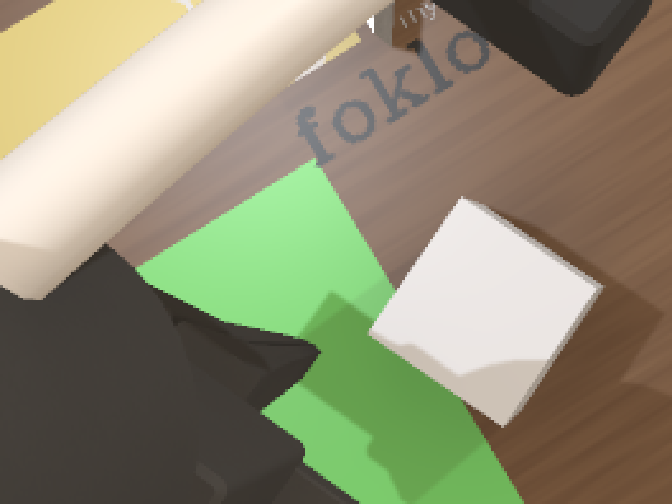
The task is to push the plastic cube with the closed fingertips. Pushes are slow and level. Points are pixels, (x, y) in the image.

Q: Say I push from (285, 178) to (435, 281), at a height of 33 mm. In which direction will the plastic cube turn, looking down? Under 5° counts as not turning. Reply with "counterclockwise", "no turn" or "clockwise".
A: no turn

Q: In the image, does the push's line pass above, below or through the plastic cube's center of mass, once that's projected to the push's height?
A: Through it

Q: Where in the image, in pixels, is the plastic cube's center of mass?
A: (492, 308)
